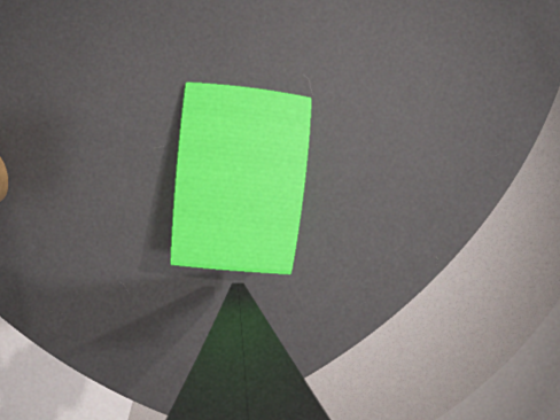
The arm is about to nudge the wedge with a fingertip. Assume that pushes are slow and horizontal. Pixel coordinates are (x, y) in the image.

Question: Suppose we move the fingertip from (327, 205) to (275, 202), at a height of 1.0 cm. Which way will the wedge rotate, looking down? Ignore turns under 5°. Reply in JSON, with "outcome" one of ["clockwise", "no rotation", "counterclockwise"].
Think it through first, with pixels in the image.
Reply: In the image, it goes mostly left.
The center of mass is at (238, 198).
The push's line passes through the center of mass.
Pushing left, through the center of mass, slides it with almost no turn.
Answer: {"outcome": "no rotation"}
